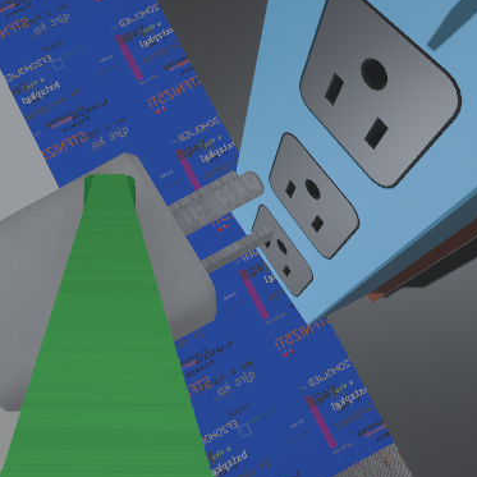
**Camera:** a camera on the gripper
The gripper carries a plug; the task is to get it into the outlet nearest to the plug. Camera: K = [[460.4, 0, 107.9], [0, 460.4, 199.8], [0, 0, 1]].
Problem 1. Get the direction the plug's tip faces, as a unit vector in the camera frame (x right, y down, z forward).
[0.88, -0.48, -0.02]

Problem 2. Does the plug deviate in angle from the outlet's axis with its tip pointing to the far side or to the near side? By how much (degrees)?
4° to the near side

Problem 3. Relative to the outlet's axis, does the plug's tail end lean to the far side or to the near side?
Far side

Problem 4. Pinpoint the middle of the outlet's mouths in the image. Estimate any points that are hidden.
(362, 95)

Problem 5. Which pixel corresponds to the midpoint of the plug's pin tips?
(255, 194)

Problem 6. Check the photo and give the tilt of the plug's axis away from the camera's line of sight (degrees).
75

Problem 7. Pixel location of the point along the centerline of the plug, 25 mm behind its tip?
(138, 258)

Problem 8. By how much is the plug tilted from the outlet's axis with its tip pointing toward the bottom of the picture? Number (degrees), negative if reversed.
-2

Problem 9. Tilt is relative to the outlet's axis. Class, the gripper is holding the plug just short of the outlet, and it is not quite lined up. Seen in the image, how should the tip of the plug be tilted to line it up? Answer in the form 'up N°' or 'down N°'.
down 2°

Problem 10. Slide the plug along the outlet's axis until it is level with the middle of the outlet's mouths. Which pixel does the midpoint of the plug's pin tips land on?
(381, 130)
